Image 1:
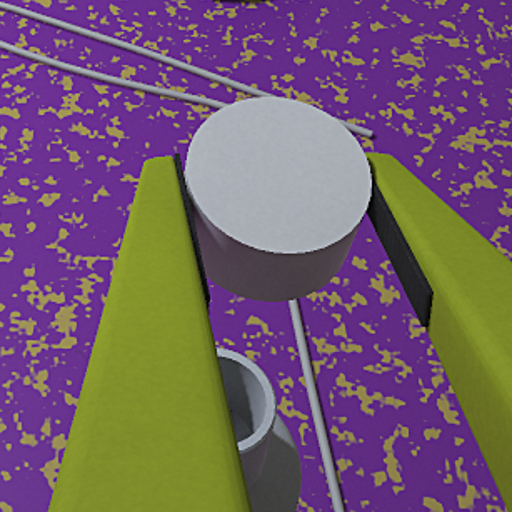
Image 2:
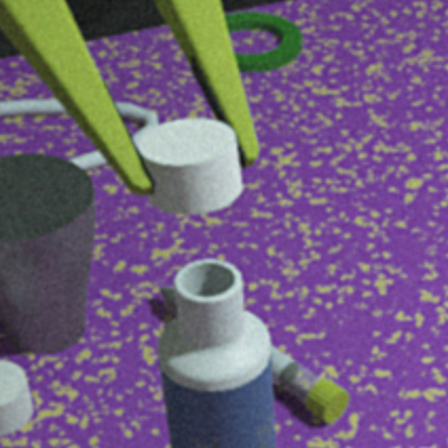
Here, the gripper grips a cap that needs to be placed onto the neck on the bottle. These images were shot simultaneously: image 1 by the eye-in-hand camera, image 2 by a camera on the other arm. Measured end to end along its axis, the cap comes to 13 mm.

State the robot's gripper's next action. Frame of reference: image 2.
Swing the cap's rear end 3 deg to the right and 6 deg nearer to the camera, pivoting on its leading end. Move the cap 1.1 mm to the right and 8.2 mm further from the camera. Then slide it straight on.
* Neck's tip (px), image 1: (218, 399)
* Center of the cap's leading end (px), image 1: (263, 224)
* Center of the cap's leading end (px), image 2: (194, 191)
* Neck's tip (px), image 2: (207, 279)
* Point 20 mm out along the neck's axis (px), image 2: (201, 217)
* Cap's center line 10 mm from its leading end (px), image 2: (189, 153)
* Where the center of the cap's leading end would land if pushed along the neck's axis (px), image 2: (205, 300)
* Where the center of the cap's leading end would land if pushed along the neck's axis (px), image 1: (238, 353)
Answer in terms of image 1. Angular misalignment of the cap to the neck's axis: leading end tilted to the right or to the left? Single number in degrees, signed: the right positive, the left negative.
-2
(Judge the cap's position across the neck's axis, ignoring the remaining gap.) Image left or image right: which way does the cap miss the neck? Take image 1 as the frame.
Image right
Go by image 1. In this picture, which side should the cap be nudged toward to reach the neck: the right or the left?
It should be nudged toward the left.
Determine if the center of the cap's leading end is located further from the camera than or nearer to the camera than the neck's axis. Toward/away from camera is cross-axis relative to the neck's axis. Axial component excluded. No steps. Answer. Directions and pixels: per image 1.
Further
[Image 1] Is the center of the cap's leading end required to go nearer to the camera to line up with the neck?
Yes
